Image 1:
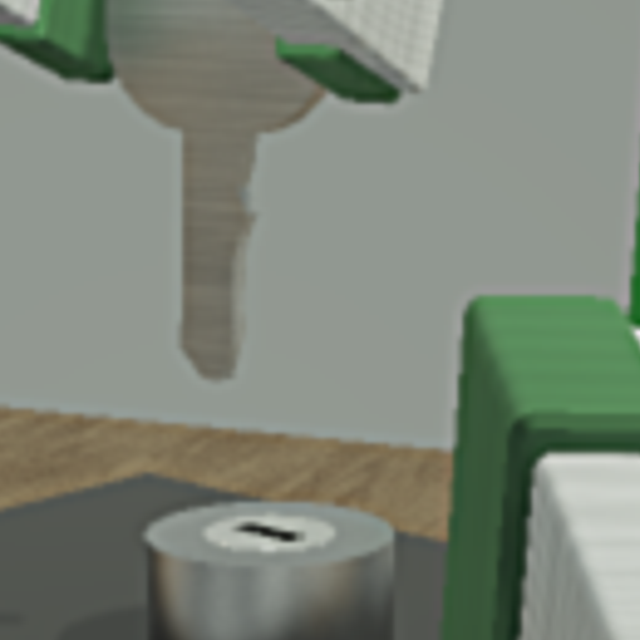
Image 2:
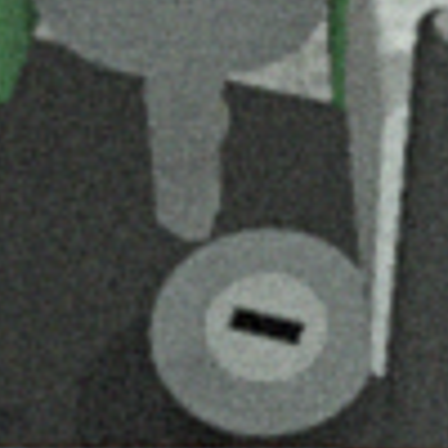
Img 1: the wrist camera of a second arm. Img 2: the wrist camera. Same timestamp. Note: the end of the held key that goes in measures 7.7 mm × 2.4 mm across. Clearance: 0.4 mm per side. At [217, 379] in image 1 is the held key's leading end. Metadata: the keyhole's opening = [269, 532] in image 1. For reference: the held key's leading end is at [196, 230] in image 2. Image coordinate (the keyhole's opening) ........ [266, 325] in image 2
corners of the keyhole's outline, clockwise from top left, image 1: [230, 528], [251, 522], [309, 536], [288, 542]
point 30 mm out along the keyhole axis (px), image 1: [267, 247]
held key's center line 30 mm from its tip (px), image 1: [222, 89]
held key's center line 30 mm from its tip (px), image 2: [184, 29]
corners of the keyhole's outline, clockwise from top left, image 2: [234, 305], [306, 323], [298, 347], [226, 328]
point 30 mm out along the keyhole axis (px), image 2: [262, 162]
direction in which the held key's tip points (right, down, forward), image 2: [-0.02, 0.75, 0.66]
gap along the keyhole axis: 15 mm
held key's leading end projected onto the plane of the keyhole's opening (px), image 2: [203, 307]
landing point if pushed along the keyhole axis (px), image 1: [219, 519]
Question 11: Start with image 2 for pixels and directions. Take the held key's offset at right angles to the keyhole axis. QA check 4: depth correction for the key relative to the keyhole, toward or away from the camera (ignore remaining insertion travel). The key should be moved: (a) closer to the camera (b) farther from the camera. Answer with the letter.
a
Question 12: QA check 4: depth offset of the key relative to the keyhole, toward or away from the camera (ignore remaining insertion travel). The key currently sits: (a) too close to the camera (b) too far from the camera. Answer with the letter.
b
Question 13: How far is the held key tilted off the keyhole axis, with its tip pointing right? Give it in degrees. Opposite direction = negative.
-1
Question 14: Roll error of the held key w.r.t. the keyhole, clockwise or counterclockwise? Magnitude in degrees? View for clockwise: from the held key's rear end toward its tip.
counterclockwise, 16°
